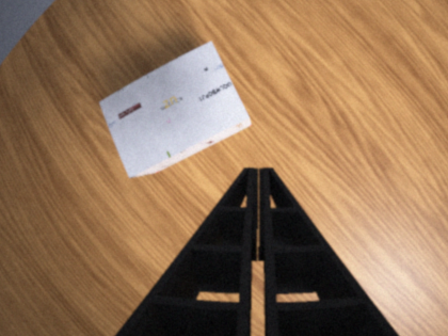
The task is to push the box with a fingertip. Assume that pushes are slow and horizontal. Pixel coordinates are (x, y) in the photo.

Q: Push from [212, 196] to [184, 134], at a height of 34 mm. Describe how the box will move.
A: It slides along with almost no turn.
